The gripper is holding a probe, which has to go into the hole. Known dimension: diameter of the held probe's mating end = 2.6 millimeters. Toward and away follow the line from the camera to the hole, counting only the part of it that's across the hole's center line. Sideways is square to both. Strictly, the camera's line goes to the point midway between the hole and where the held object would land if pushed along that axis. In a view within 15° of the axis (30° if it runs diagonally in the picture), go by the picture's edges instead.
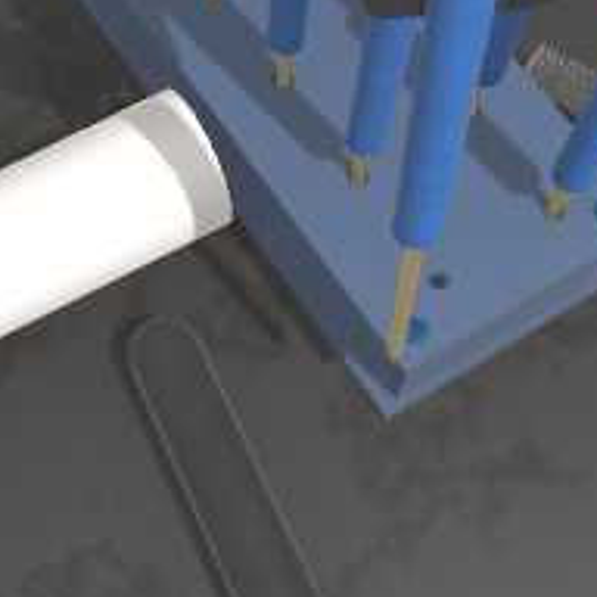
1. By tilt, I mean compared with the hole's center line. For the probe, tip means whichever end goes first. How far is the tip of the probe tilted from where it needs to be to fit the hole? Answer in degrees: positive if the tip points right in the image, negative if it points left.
+5°
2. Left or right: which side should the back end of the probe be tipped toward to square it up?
Right
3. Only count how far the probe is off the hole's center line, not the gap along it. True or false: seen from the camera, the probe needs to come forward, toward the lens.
False
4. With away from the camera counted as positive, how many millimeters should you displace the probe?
20.5 mm
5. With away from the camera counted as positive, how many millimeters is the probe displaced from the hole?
-20.5 mm
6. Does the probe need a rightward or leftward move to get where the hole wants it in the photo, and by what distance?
Rightward, 1.9 mm
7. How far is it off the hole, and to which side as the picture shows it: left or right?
1.9 mm to the left
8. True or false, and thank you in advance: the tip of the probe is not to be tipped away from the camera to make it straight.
False
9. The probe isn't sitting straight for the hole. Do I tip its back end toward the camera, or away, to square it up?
Toward
